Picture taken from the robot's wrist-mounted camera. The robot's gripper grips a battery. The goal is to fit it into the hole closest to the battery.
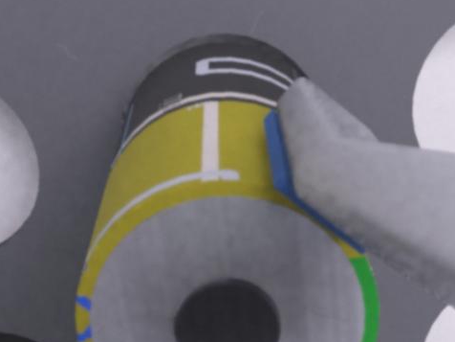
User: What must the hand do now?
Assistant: It's lined up and straight, so guide it straight in.
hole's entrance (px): (223, 136)
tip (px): (223, 143)
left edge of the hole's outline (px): (121, 139)
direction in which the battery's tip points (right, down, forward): [0.00, -0.45, 0.89]
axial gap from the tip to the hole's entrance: 3 mm
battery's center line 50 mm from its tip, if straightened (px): (227, 276)
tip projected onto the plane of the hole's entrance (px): (223, 137)
